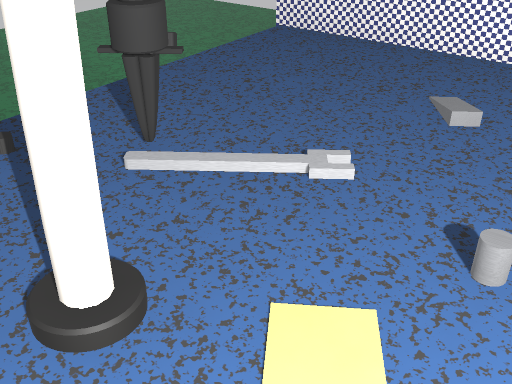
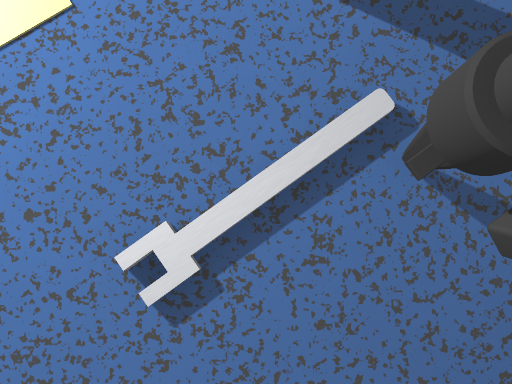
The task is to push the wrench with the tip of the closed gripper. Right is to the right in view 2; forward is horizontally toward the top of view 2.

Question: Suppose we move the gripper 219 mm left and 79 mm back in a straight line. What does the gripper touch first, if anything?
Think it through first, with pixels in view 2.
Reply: Path of the gripper's tip: (409, 160) to (151, 252)
Height above the table: 7 mm to 7 mm
After 131 mm, a finger hits the wrench at (263, 203).
Answer: The wrench
